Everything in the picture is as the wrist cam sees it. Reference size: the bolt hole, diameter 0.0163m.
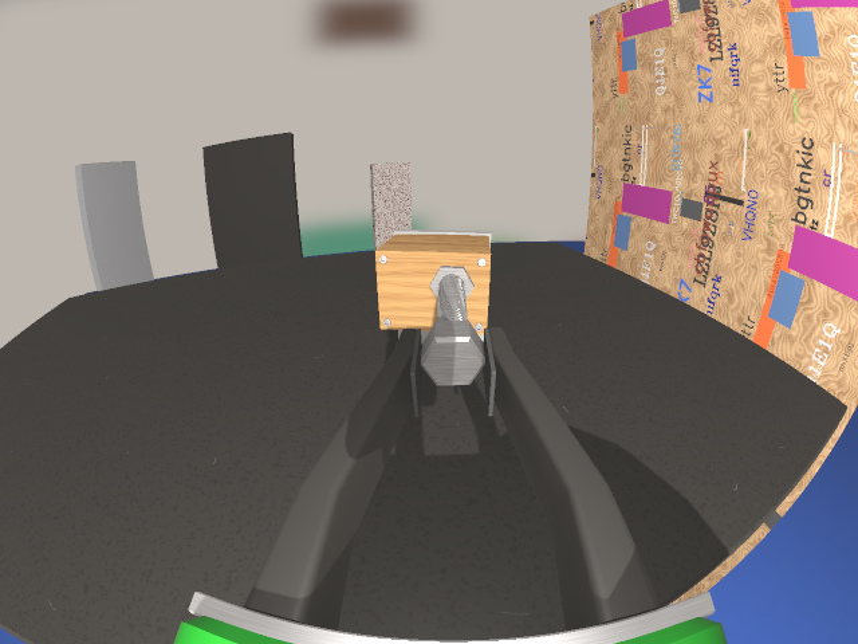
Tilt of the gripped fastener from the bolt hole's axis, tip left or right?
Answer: left
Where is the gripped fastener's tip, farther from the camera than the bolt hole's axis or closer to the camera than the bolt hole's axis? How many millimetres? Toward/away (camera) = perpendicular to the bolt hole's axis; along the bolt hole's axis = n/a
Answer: closer, 2 mm
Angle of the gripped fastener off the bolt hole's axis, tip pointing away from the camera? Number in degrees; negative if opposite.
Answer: -2.8
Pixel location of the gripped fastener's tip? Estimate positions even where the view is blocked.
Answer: x=451, y=285
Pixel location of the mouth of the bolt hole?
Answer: x=451, y=286
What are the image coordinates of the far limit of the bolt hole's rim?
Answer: x=449, y=298
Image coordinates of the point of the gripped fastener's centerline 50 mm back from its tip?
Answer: x=452, y=325
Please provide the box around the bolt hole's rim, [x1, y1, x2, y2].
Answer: [439, 274, 464, 298]
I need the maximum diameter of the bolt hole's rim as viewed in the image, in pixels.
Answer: 26 px
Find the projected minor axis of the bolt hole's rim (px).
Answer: 24 px
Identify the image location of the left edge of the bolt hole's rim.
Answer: x=439, y=283
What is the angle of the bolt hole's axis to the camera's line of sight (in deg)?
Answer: 19.8°
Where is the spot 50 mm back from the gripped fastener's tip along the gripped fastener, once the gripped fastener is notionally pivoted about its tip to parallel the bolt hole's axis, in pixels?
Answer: x=443, y=319
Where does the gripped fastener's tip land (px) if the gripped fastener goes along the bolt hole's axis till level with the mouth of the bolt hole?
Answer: x=452, y=283
